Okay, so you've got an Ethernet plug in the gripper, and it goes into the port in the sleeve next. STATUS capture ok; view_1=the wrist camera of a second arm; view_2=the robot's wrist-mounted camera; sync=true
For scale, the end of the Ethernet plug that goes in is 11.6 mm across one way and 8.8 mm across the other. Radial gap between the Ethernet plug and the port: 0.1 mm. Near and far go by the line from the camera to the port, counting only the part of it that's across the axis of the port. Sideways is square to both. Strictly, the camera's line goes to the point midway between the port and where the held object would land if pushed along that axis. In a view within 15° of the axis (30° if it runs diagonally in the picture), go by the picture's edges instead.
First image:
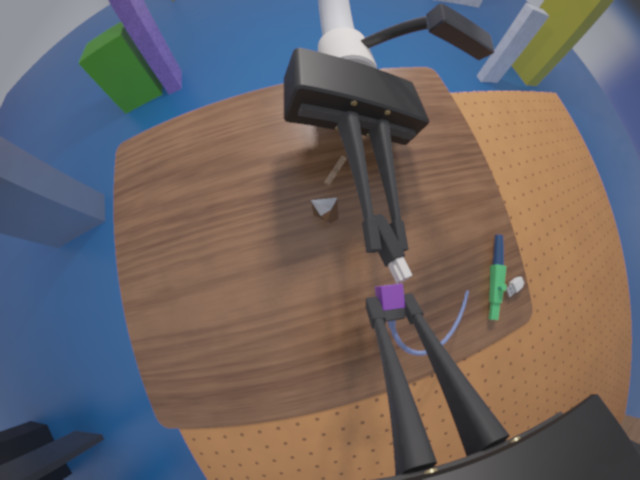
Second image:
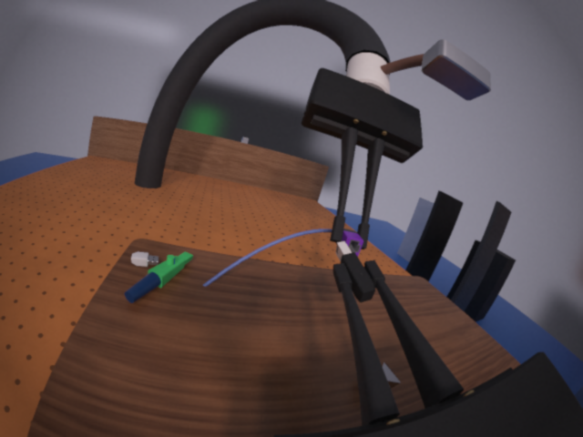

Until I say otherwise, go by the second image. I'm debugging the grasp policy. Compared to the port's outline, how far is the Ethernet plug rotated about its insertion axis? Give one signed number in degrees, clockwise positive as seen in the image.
-17°
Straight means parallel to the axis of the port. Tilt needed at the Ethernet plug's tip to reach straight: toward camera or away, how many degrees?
Away, 21°
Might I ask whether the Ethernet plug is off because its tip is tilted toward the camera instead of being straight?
Yes
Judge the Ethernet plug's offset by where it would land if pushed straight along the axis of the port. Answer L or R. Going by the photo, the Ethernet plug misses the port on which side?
L
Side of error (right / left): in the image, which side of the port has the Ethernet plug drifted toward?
Left
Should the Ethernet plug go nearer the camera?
No
